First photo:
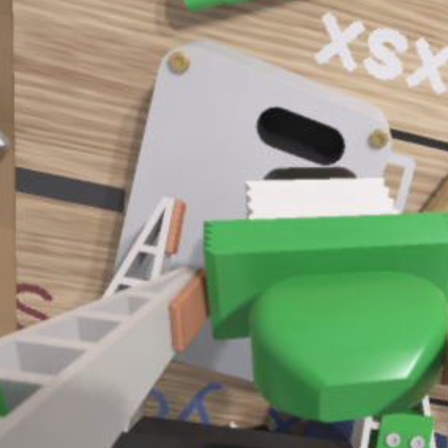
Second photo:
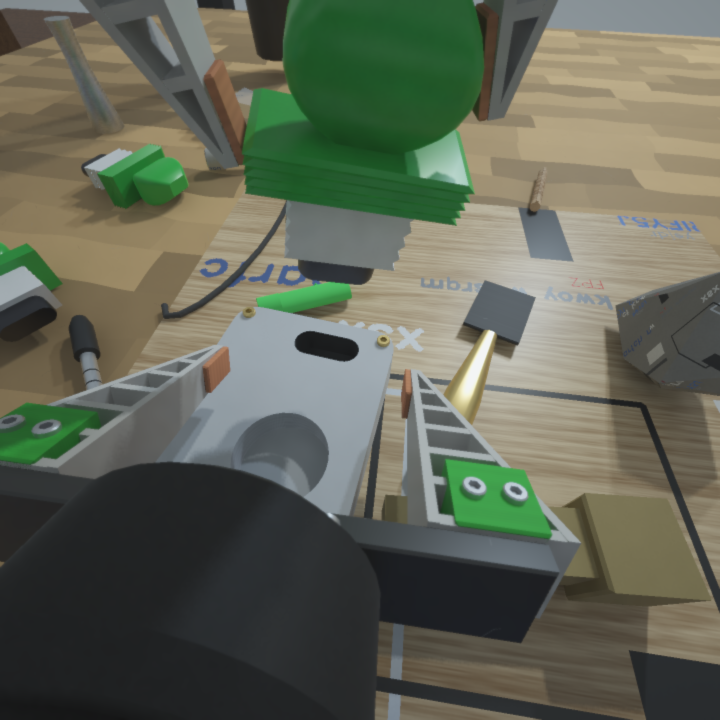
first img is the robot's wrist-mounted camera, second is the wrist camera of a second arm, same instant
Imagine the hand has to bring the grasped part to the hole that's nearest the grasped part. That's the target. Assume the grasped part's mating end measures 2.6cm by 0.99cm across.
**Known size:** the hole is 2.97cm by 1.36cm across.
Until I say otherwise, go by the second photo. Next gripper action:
Swing the grasped part's tail end 10° to the left and 11° away from the viewer, pivoting on its tip. Twist it 18° clockwise, as seen from its tail end. Shift the grasped part 5 mm to the left and 2 mm away from the viewer. Then push it straight in.

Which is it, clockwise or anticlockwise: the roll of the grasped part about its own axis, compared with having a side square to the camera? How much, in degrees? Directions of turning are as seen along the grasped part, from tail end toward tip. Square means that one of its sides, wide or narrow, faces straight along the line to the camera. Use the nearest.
10° anticlockwise

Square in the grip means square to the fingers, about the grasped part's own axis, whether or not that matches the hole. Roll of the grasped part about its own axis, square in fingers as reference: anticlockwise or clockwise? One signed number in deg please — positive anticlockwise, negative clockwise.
-2
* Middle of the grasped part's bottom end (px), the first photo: (310,182)
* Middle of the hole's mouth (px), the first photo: (301,136)
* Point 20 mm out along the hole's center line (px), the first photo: (296,152)
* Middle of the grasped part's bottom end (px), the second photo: (335,272)
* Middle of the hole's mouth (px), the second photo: (326,345)
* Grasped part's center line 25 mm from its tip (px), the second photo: (347,215)
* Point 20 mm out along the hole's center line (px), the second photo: (323,314)
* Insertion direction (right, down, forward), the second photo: [-0.02, 0.60, 0.80]
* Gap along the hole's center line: 43 mm
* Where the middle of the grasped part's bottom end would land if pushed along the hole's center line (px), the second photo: (338,348)
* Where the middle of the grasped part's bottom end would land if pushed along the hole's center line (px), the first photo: (318,143)

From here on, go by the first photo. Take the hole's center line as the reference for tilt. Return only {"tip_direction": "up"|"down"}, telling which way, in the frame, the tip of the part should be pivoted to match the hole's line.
{"tip_direction": "down"}

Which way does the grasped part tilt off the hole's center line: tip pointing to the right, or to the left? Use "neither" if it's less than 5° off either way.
Left

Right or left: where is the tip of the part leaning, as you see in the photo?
left
